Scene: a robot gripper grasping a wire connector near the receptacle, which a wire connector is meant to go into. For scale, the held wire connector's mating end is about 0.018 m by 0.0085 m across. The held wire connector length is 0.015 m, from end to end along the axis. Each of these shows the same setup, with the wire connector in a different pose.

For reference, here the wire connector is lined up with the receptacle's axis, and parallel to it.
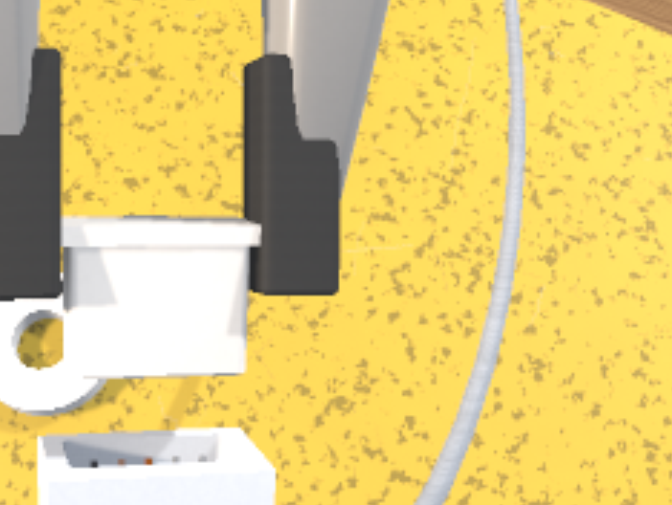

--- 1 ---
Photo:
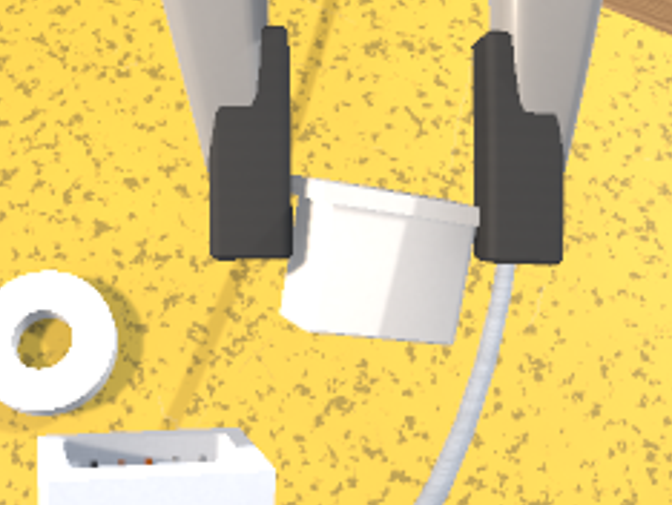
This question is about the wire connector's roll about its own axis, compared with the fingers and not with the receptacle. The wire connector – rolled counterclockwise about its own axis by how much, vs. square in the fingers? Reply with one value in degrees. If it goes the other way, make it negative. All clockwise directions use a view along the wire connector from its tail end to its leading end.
+20.9
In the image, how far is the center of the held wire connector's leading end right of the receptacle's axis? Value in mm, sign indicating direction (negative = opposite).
+22.6
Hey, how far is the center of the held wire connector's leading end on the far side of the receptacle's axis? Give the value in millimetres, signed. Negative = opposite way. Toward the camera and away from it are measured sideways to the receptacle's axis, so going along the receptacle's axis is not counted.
+6.3
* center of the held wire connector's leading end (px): (367, 330)
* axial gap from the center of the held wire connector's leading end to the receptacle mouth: 12.8 mm

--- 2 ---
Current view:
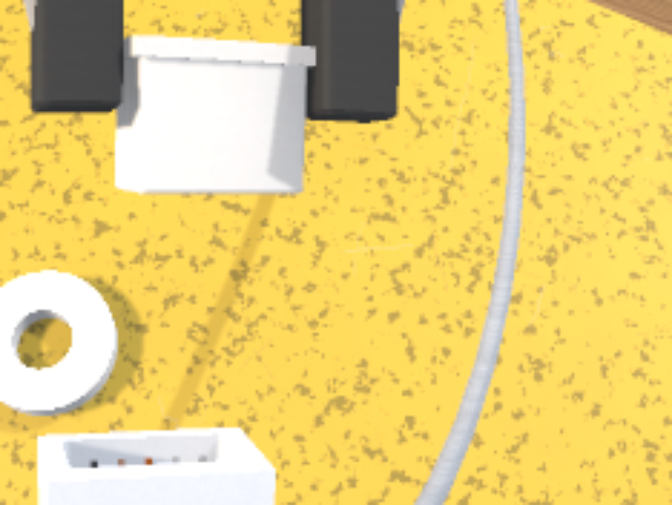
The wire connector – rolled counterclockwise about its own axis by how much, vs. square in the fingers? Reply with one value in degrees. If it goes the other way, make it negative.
+9.6
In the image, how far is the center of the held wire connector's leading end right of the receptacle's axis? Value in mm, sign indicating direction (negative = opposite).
+5.4
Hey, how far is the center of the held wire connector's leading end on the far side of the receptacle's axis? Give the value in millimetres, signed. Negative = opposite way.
+3.1
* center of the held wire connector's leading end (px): (208, 190)
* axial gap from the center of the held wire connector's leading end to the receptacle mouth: 27.4 mm

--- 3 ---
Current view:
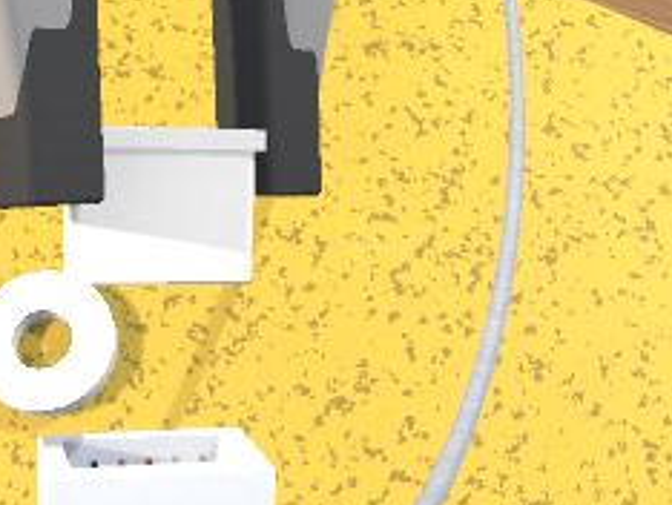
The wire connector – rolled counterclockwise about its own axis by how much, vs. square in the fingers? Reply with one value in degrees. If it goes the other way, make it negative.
-26.4
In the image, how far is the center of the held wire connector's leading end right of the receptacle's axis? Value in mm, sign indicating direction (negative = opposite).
+0.2
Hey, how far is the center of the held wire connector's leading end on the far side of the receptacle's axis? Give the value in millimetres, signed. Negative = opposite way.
0.0
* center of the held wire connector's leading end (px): (155, 278)
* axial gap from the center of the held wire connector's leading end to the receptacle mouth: 18.5 mm

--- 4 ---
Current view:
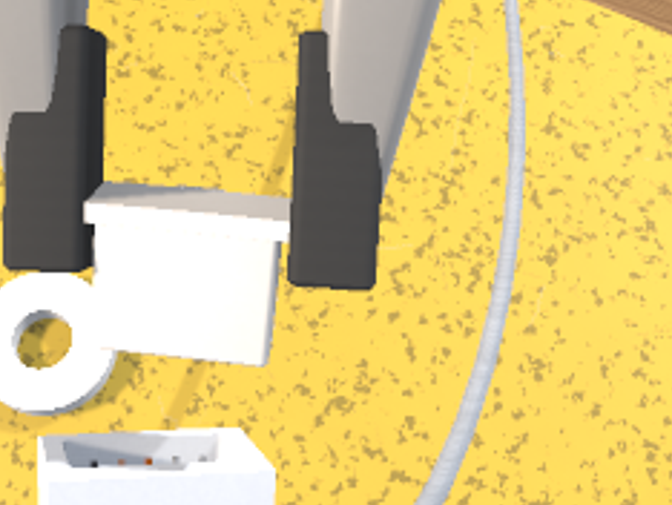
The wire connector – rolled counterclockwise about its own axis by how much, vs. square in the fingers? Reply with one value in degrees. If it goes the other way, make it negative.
+1.0
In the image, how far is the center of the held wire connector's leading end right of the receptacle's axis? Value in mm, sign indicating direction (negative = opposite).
+3.2
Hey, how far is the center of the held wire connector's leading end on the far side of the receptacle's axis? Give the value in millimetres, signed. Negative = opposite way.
+0.4
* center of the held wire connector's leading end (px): (183, 342)
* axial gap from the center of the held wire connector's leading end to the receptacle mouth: 11.7 mm

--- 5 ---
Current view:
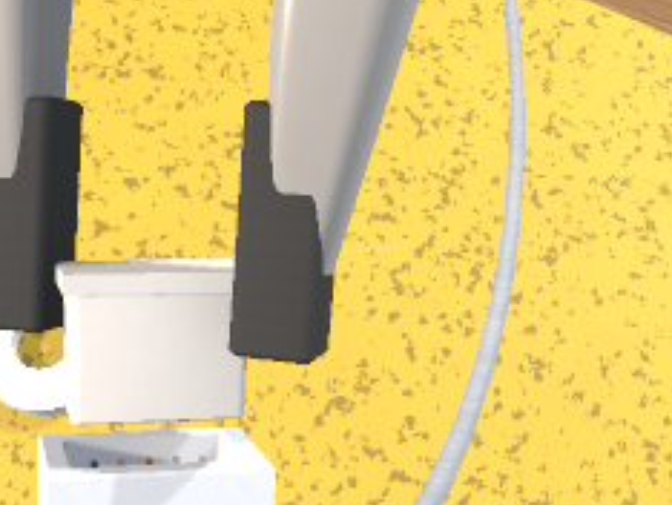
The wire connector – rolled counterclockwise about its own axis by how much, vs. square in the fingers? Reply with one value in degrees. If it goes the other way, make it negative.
+31.4
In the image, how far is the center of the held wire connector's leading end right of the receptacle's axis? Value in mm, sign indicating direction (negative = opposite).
+0.1
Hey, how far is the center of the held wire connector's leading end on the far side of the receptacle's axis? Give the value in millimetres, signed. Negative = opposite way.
0.0
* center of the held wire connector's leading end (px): (152, 411)
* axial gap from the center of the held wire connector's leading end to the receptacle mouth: 4.3 mm

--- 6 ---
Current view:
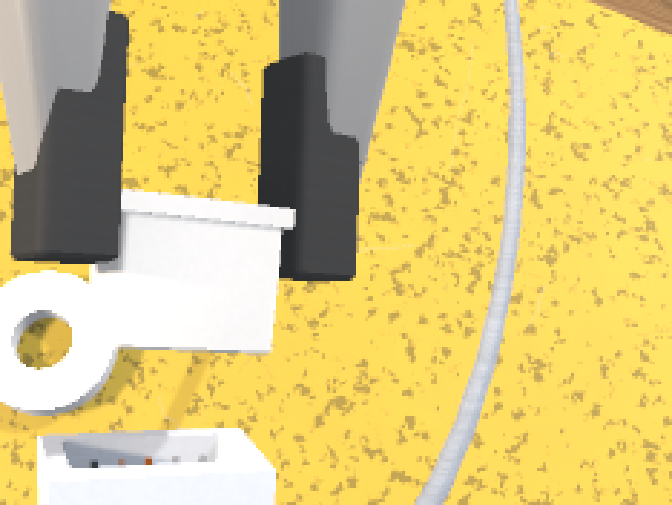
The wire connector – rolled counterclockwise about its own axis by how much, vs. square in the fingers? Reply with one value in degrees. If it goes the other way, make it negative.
-2.7
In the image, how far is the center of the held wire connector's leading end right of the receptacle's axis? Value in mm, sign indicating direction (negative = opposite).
+2.6
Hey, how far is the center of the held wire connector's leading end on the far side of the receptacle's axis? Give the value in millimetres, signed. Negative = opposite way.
+0.6
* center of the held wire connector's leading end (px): (178, 346)
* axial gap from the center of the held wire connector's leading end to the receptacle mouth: 11.2 mm

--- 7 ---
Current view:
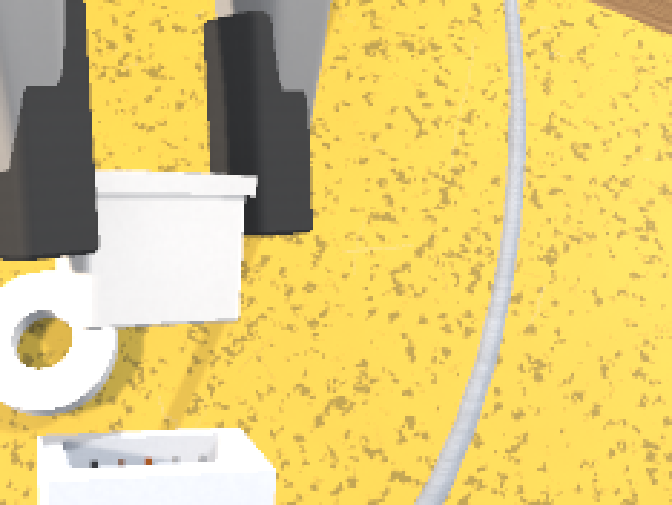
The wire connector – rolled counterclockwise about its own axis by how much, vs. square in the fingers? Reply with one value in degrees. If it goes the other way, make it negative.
-9.5
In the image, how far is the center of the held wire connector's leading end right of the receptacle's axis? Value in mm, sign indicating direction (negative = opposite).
-0.6
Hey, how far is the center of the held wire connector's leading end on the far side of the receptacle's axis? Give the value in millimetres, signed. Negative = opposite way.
+2.0
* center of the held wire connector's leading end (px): (147, 319)
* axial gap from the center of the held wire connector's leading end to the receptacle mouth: 13.8 mm
